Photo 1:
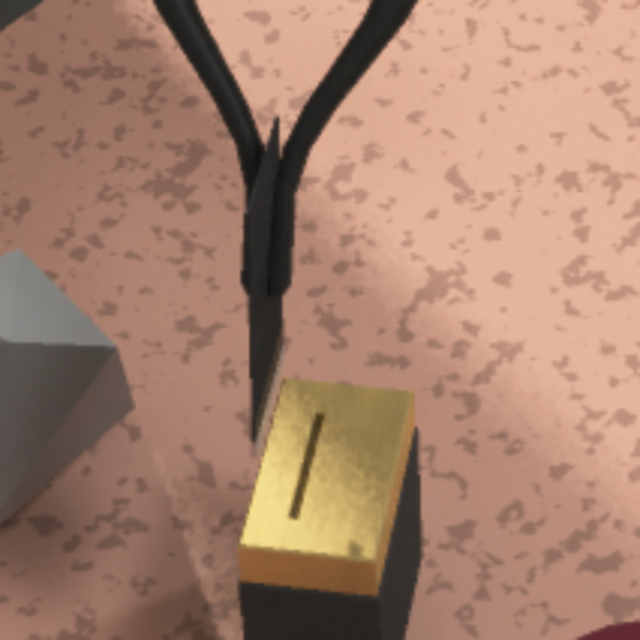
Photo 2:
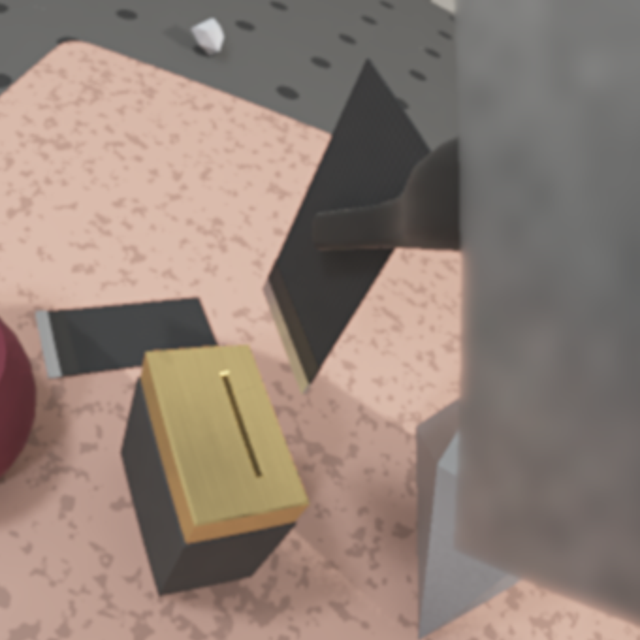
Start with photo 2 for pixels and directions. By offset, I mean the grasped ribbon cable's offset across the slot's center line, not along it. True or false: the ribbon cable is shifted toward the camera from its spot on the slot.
False
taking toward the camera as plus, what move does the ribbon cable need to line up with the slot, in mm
+7.8 mm
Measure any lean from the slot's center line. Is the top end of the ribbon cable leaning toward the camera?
Yes
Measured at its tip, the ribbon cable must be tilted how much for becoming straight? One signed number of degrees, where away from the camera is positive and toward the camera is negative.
-3.4°
